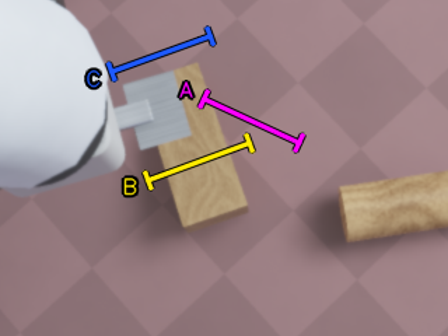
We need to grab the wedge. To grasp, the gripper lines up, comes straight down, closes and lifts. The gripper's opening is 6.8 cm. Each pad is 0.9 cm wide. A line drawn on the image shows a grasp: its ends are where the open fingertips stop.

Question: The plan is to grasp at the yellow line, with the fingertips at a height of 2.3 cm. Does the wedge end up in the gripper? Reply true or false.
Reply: true
